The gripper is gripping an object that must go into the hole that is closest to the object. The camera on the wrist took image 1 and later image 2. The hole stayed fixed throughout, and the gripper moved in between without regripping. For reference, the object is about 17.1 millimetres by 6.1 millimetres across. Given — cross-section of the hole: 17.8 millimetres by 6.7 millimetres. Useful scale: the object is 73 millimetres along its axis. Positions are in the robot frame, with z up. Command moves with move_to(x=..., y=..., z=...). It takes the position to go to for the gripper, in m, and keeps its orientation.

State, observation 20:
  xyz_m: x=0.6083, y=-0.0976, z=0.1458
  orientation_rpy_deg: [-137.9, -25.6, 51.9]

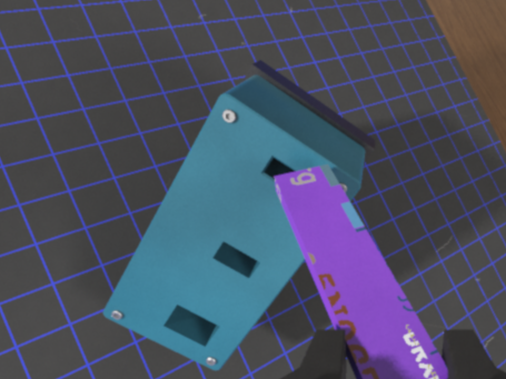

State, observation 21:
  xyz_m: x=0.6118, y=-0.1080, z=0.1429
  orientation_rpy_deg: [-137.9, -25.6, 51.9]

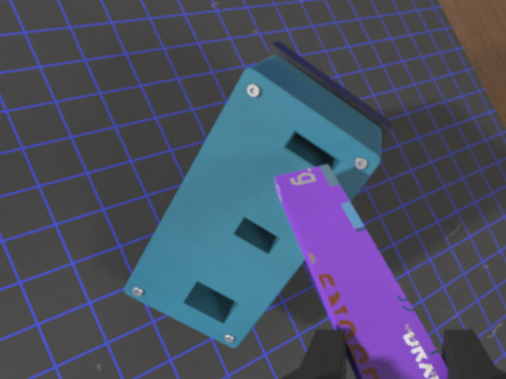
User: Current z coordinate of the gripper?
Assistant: 0.1429
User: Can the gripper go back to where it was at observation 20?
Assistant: move_to(x=0.6083, y=-0.0976, z=0.1458)
